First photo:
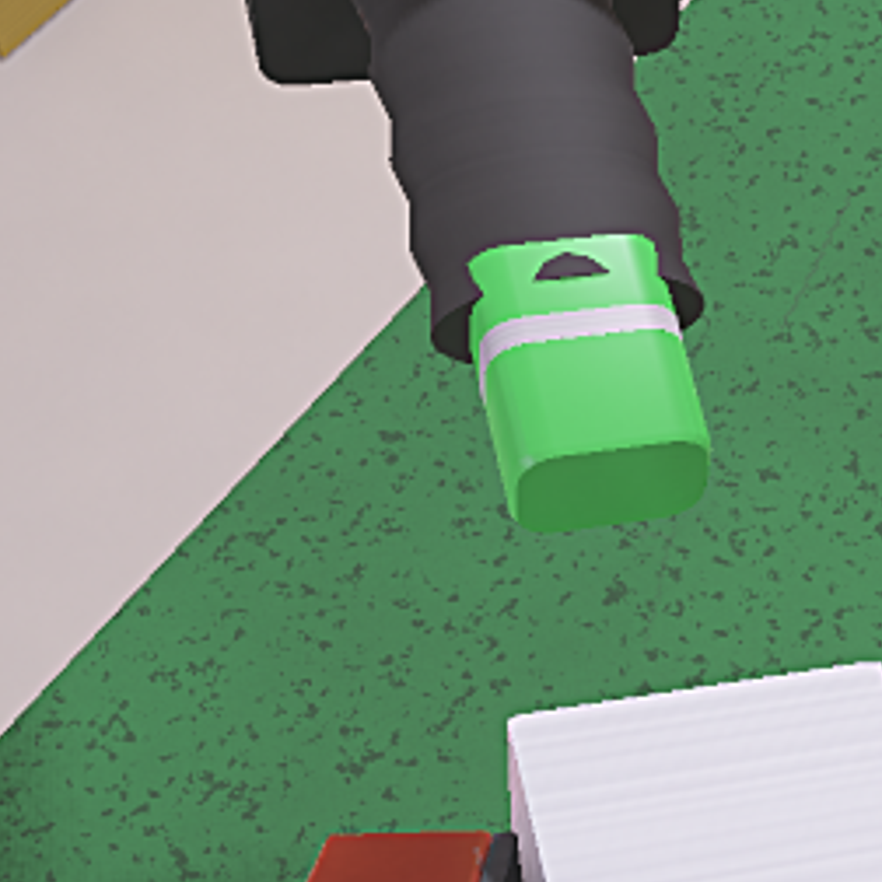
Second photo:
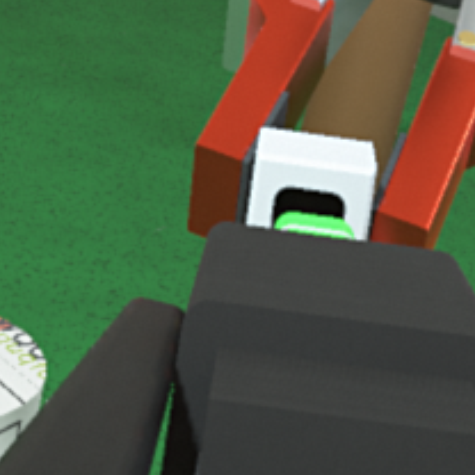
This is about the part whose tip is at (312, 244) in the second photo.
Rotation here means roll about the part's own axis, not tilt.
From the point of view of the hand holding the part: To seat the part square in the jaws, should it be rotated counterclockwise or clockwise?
Clockwise
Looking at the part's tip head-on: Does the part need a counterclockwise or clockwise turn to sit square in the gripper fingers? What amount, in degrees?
6° counterclockwise
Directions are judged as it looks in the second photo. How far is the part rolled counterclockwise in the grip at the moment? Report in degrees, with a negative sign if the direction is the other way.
+6
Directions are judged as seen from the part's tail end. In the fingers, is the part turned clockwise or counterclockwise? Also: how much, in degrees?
6° counterclockwise
